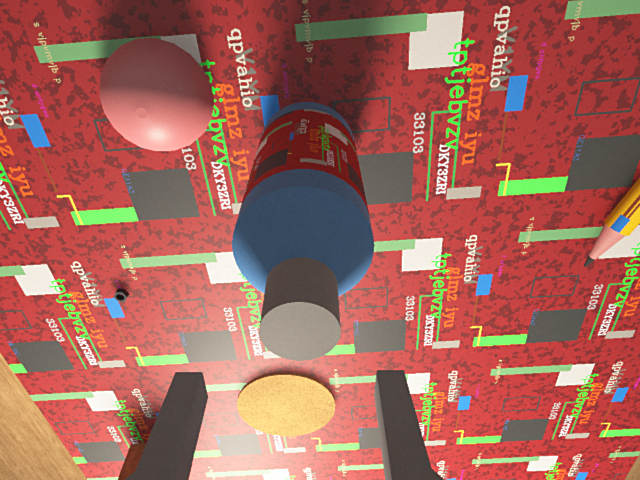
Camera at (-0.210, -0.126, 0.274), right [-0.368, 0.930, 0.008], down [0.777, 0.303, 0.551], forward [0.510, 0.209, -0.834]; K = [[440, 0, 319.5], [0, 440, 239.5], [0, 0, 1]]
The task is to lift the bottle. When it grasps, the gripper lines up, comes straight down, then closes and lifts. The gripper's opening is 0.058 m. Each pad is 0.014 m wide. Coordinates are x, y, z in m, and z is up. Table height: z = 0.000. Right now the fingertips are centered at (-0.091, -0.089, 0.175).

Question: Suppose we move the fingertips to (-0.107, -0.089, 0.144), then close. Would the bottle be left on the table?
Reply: No

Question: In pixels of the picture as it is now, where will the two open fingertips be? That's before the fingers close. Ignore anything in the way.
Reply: (234, 292) and (385, 291)

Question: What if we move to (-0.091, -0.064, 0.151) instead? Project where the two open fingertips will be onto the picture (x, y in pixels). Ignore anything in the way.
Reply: (279, 349) and (424, 347)

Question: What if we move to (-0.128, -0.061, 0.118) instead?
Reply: (321, 235) and (459, 233)

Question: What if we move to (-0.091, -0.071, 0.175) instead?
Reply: (257, 397) and (422, 395)
